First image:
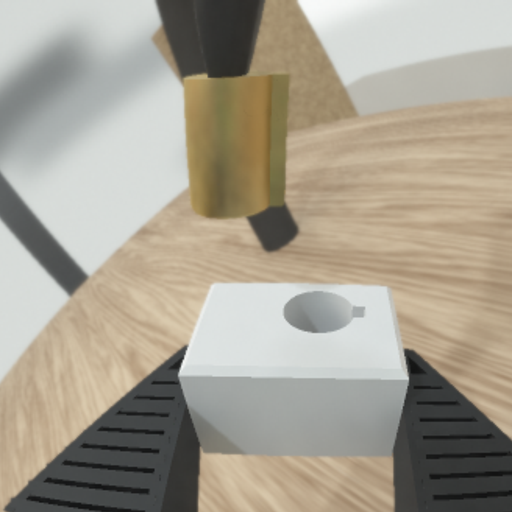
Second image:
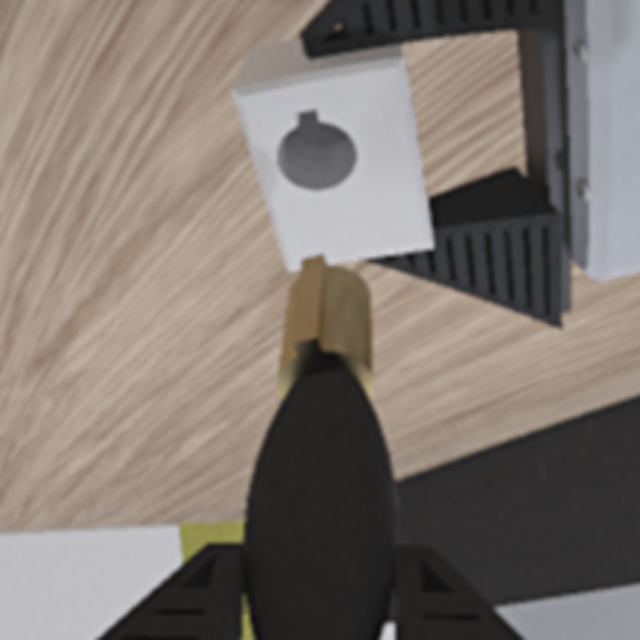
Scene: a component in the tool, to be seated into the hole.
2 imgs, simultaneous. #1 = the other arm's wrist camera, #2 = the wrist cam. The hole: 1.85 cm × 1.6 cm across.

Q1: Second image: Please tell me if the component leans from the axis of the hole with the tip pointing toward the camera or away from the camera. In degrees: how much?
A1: Away, 1.0°
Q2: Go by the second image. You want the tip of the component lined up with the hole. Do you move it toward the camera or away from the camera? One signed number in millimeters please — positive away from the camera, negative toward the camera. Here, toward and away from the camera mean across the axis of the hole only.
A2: -17.0
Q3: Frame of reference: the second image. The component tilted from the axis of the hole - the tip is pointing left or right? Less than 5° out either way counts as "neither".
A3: neither
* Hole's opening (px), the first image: [318, 310]
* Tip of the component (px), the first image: [231, 203]
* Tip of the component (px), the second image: [329, 297]
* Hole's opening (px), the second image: [316, 157]
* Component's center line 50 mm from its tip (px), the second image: [320, 504]
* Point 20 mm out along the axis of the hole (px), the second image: [311, 204]
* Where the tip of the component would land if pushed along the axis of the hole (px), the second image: [333, 228]
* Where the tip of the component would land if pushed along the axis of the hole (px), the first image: [241, 309]
